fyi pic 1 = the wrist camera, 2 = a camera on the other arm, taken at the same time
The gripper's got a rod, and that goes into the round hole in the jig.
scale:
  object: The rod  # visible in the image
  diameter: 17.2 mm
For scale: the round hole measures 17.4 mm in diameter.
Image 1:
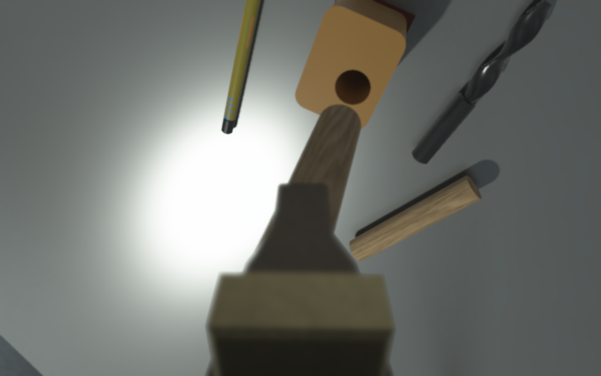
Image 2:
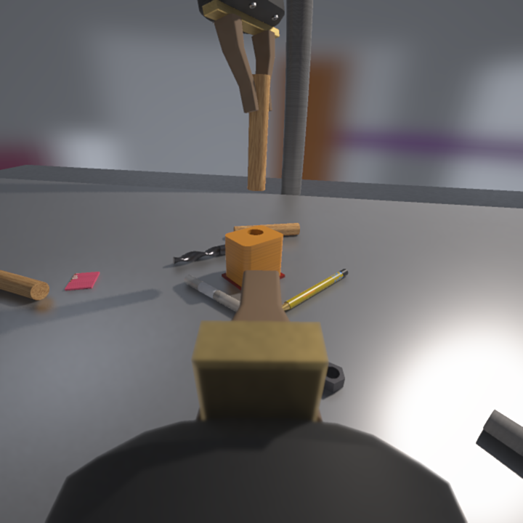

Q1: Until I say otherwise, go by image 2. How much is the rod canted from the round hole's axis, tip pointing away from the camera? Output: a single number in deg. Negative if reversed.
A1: 0

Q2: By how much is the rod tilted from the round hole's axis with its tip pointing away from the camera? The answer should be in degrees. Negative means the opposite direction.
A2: 0

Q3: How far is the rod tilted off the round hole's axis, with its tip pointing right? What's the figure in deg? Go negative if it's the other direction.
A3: -1

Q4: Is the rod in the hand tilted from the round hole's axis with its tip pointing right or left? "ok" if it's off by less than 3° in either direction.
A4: ok

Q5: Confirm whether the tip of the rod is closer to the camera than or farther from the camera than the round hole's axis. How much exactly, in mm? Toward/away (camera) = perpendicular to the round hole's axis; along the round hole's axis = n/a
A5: 0.1 mm farther
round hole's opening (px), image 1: (352, 87)
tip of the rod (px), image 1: (339, 124)
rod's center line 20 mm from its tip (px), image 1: (331, 147)
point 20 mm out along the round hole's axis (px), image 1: (347, 102)
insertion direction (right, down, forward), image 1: [0.22, -0.53, 0.82]
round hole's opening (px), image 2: (255, 232)
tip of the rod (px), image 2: (256, 189)
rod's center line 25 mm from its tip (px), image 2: (257, 162)
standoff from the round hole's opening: 45.0 mm
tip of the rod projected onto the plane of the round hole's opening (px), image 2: (255, 232)
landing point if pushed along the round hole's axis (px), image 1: (352, 87)
